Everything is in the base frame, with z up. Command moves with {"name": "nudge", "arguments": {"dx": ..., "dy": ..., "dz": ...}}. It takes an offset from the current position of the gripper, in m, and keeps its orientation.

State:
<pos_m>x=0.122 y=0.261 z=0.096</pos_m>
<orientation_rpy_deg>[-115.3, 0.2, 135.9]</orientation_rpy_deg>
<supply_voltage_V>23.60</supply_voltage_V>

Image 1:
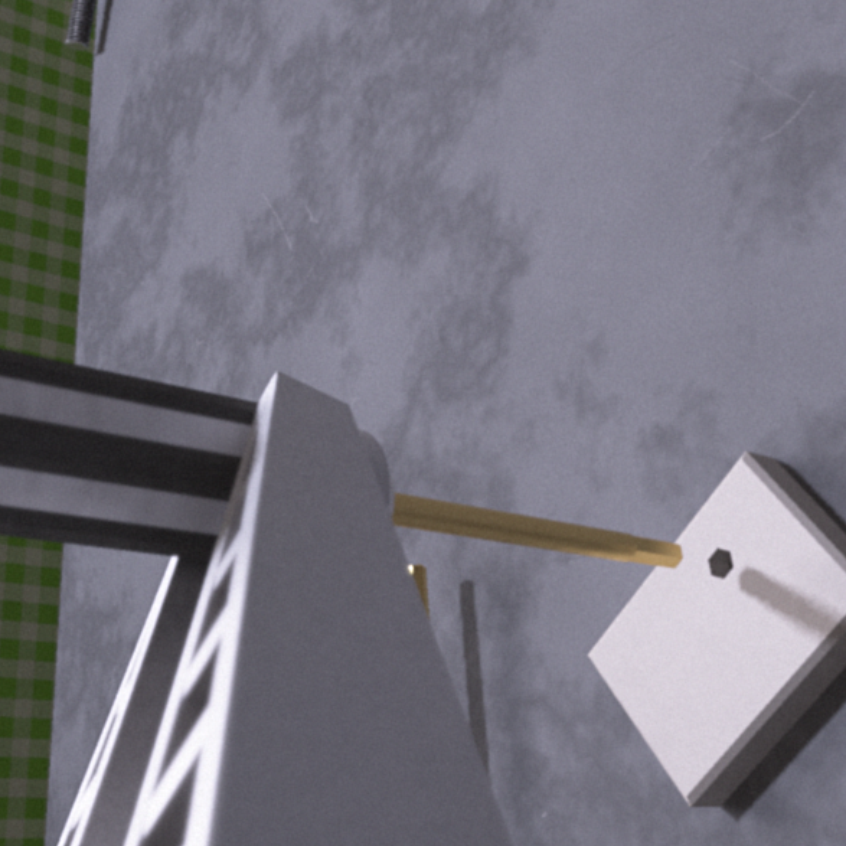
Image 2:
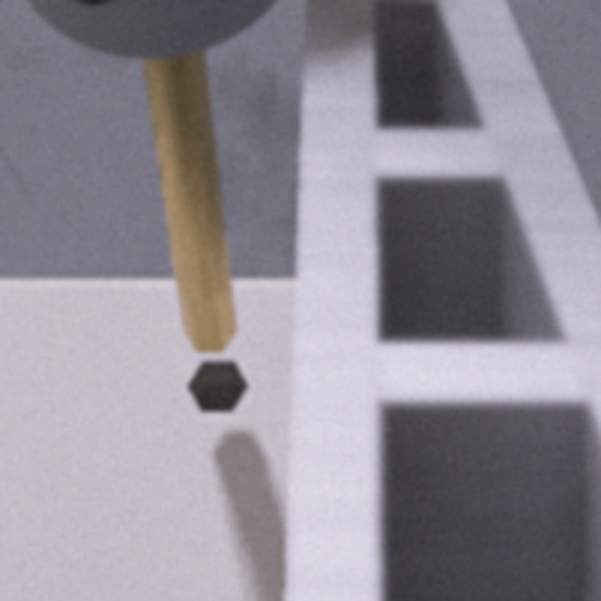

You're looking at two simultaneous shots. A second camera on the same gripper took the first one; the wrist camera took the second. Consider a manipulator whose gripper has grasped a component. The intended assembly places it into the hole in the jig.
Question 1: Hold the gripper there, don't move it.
{"name": "nudge", "arguments": {"dx": 0.000, "dy": 0.000, "dz": 0.000}}
